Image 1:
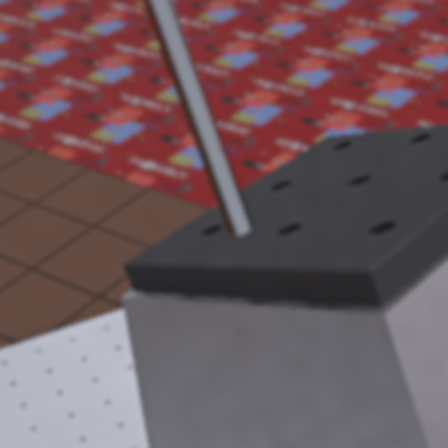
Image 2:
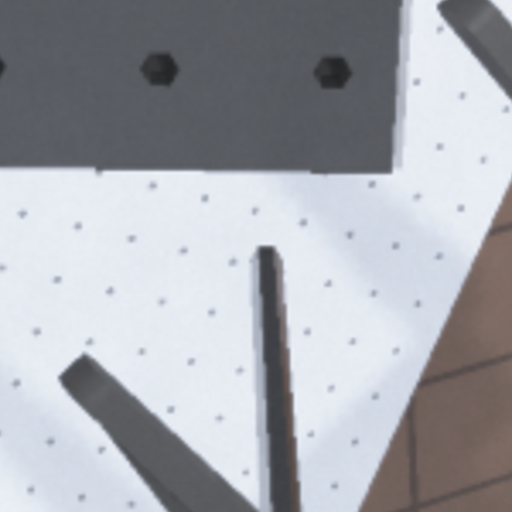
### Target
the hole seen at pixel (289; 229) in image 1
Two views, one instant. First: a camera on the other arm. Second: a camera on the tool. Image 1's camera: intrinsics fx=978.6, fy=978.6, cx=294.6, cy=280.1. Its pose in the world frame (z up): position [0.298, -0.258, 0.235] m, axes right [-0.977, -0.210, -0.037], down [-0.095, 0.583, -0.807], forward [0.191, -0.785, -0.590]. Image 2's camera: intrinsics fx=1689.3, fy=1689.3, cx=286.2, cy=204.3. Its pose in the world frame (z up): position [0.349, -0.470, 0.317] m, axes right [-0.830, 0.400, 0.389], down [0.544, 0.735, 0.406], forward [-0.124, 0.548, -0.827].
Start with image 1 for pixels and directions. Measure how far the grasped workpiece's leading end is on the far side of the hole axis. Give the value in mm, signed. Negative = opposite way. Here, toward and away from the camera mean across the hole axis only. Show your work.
Image 1: tip at (241, 231), hole at (289, 229)
Image 2: tip at (266, 257), hole at (159, 69)
Let g be the gap along the axis, d the offset away from image 1's camera, and s the offset to the right in image 1
s ≈ -6.6 mm
In image 1 it looks 1.9 mm out along the axis: 0.95 g + 0.3 d + 0.01 s = 1.9
In image 2 it looks 14.5 mm across the axis (right is positive): -0.85 d + 0.53 s = 14.5
Solving: g = 8.8 mm, d = -21.2 mm
=> -21.2

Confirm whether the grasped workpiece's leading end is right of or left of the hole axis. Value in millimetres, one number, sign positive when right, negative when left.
-6.6

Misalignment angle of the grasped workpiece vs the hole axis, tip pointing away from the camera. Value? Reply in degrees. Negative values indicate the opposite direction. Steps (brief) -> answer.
If it were straight, the grasped workpiece would be seen about 73° from end-on
It's seen about 72° from end-on
Its rear end leans 73 - 72 = 1° closer to the camera, so its tip points farther from the camera
=> 1
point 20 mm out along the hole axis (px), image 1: (246, 110)
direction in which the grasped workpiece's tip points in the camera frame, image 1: [0.31, 0.88, 0.36]
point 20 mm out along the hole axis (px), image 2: (149, 141)
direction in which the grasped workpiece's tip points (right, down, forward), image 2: [-0.04, -0.43, 0.90]
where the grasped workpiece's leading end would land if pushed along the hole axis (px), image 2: (265, 223)
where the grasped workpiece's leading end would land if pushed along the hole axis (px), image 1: (263, 288)

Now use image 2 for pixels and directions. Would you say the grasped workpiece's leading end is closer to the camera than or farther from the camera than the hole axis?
farther

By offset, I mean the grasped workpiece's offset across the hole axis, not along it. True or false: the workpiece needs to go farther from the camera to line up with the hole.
False
